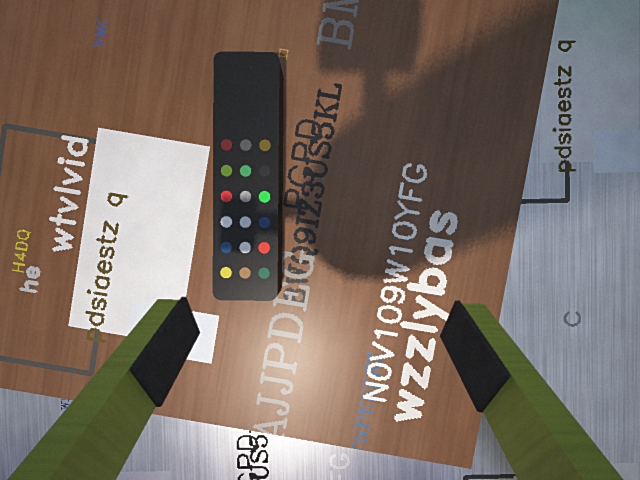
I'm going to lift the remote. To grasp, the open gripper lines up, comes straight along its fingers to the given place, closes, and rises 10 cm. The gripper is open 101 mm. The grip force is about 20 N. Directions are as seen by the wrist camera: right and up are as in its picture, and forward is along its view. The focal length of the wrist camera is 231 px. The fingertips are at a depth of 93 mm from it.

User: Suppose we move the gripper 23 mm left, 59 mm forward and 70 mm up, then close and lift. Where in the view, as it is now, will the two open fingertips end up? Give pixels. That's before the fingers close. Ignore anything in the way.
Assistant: (208, 180) and (362, 181)

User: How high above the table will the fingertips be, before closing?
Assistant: 9 mm

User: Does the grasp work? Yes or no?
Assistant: Yes

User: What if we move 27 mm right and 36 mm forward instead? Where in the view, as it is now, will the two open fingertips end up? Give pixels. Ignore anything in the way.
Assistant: (277, 293) and (458, 296)

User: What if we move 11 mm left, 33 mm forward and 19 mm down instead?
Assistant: (206, 330) and (392, 333)

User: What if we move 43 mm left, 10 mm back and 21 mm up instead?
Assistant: (61, 266) and (341, 269)

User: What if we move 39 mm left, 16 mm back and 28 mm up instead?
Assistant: (48, 245) and (353, 249)
